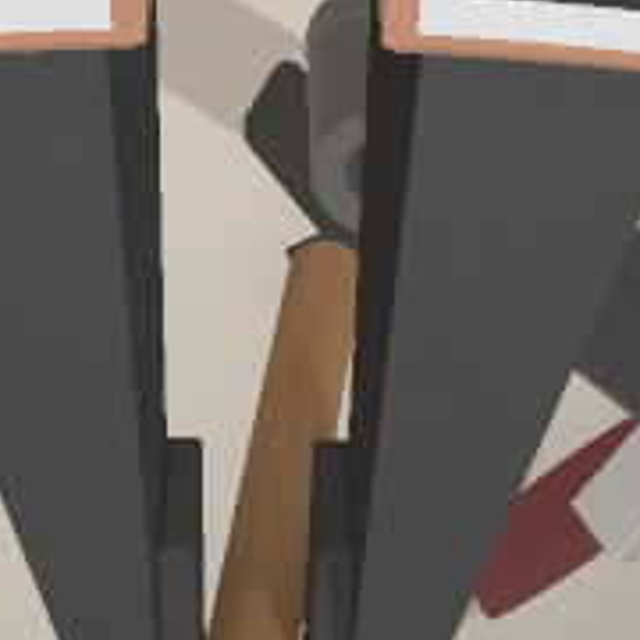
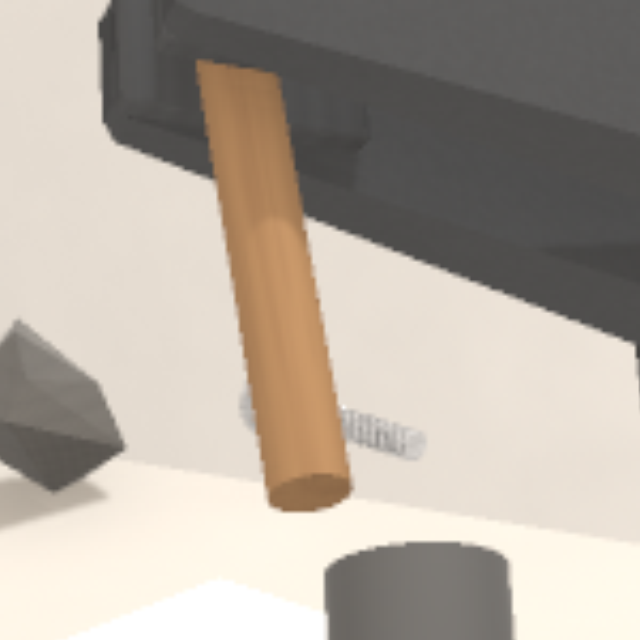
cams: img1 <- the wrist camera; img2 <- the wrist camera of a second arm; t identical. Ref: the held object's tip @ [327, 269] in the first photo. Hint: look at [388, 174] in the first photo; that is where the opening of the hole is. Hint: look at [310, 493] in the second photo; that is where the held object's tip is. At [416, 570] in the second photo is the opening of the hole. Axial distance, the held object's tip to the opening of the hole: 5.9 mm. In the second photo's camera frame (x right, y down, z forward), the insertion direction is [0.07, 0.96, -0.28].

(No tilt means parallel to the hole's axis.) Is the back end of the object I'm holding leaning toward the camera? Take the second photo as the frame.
No.
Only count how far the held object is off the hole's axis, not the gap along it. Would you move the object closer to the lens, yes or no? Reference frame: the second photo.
Yes
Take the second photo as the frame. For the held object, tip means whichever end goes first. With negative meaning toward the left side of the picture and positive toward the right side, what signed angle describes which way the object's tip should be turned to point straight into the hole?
-6°
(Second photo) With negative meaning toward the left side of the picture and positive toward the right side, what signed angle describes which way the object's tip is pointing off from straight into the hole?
+6°
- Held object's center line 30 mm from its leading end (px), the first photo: [266, 573]
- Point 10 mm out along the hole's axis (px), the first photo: [395, 249]
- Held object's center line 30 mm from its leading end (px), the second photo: [240, 90]
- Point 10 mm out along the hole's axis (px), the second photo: [406, 413]
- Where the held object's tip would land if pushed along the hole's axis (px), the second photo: [315, 585]
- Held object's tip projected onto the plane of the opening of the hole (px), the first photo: [325, 226]
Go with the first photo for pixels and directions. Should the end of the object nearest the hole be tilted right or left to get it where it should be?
left
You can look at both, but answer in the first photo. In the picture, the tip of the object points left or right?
right
